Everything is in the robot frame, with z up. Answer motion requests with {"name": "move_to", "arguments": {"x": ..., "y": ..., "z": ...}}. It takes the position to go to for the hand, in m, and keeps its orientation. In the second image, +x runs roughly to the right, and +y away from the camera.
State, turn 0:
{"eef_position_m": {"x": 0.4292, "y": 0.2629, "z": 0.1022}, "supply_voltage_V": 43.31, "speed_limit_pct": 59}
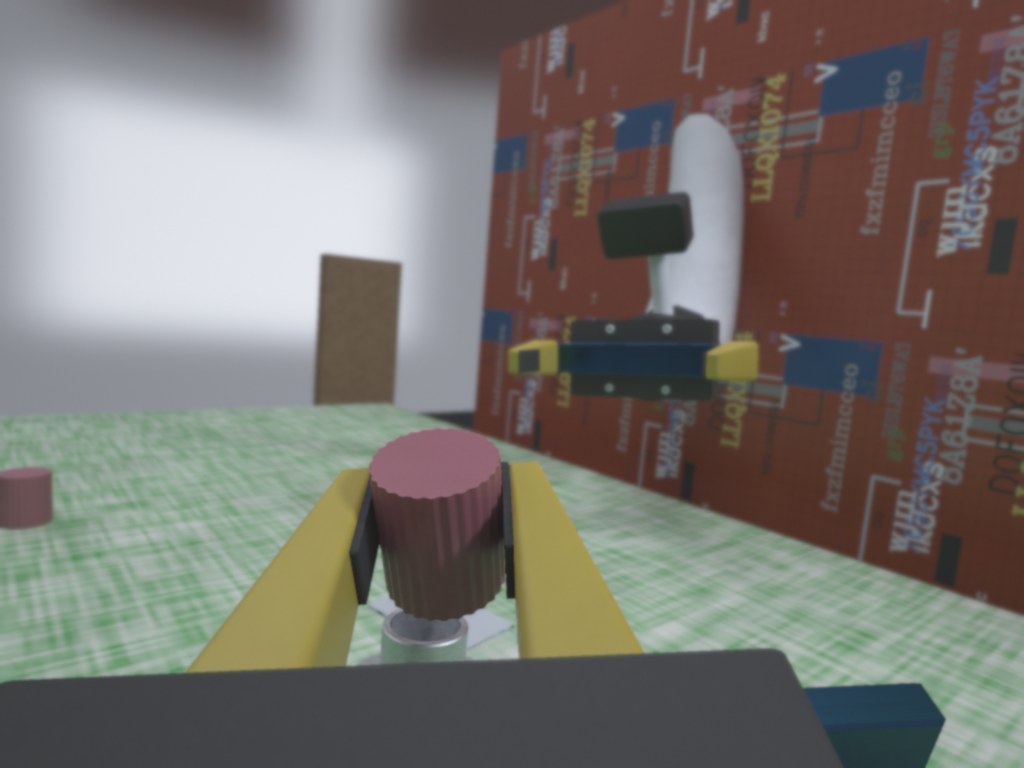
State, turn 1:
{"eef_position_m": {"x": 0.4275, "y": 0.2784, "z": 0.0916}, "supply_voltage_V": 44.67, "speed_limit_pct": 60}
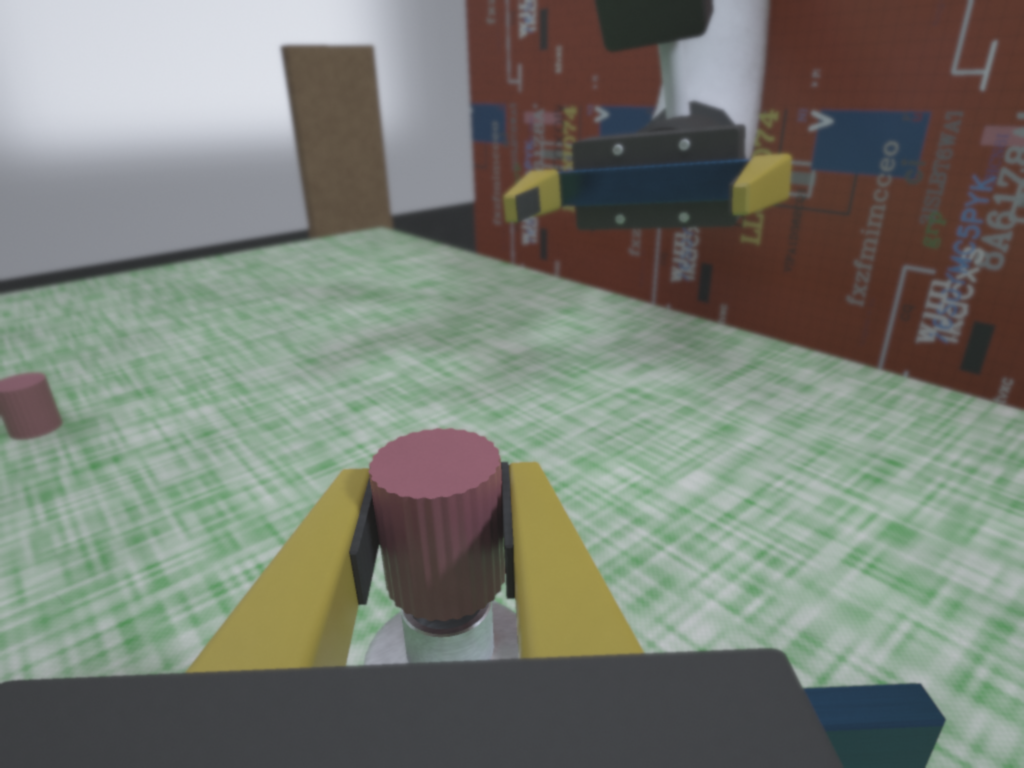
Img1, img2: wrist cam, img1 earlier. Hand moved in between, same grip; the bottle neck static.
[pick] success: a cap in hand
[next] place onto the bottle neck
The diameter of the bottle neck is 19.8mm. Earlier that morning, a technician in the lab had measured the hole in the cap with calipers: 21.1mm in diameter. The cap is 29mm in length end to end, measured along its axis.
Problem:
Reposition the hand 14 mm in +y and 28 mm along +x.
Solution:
{"name": "move_to", "arguments": {"x": 0.4555, "y": 0.2924, "z": 0.0916}}
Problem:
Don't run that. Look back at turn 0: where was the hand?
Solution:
{"x": 0.4292, "y": 0.2629, "z": 0.1022}
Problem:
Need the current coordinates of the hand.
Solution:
{"x": 0.4275, "y": 0.2784, "z": 0.0916}
